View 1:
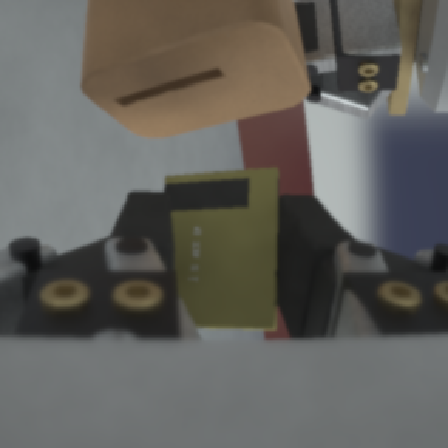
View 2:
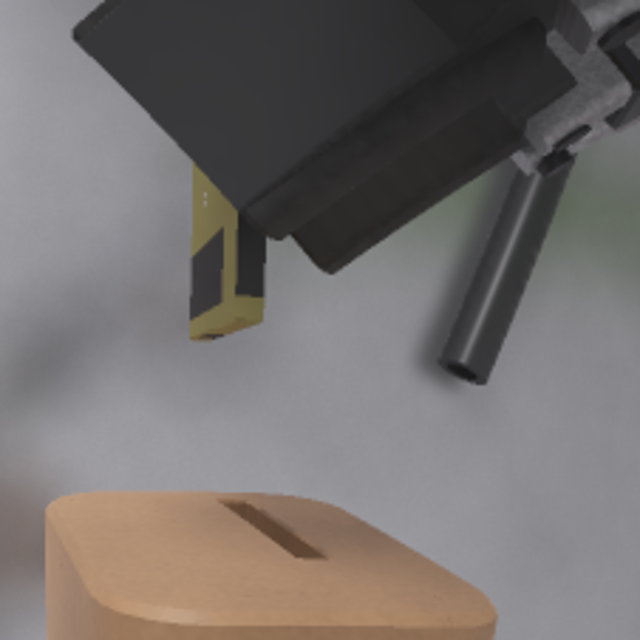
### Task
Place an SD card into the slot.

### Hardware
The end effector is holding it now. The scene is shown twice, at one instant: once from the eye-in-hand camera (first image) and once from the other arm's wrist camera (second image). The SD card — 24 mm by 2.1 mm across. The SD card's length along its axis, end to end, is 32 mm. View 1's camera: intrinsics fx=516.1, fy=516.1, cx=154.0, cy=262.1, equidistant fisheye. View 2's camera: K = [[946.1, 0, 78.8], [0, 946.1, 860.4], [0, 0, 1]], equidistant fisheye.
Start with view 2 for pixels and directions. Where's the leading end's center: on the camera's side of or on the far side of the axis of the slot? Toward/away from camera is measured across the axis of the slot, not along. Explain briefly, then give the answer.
View 2: leading end at (221, 332), slot at (269, 524)
View 1: leading end at (220, 173), slot at (167, 88)
Let g be the gap along the axis, d the offset away from view 2's camera, and s the offset to the right in view 2
s ≈ -5.4 mm
In view 2 it looks 16.2 mm out along the axis: 0.98 g + 0.21 d + 0.01 s = 16.2
In view 1 it looks 10.7 mm across the axis (right is positive): -0.99 d - 0.16 s = 10.7
Solving: g = 18.7 mm, d = -9.9 mm
=> camera's side
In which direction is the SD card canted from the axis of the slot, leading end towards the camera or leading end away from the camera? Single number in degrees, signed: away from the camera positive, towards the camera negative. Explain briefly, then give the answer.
Leading end at (221, 332)
10 mm back along its center line: (224, 220)
If it were straight, that would be at (225, 218)
The difference has a component of 1.2 px away from the camera
At about 1.3 px/mm, that's 1.2 / 1.3 = 0.9 mm
Its tail end leans asin(0.9 / 10) = 5° that way, so its leading end points towards the camera
=> -5
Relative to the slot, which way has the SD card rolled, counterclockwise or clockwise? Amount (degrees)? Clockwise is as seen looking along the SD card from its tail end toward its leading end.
7 degrees clockwise
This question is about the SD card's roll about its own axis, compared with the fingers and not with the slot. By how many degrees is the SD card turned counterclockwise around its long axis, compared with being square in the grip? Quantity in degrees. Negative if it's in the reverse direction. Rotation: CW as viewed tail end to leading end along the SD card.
23
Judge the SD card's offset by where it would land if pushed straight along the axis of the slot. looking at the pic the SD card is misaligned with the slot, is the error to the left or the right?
to the left
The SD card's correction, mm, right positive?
5.4 mm
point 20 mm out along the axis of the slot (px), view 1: (169, 171)
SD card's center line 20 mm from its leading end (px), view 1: (216, 267)
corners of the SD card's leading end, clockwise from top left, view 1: (165, 175), (277, 167), (278, 171), (168, 179)
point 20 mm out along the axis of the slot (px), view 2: (282, 323)
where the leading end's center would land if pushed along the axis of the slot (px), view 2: (210, 542)
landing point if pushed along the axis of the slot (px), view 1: (215, 97)
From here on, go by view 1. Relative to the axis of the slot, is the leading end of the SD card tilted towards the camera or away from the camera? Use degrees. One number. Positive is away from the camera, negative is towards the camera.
-1
